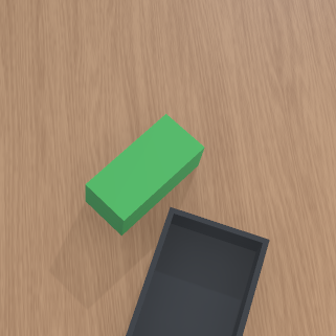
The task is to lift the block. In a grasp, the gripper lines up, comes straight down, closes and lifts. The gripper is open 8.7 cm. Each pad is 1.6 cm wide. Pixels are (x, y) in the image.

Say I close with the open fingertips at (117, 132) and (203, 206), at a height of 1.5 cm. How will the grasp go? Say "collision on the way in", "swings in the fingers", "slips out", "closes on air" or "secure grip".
secure grip
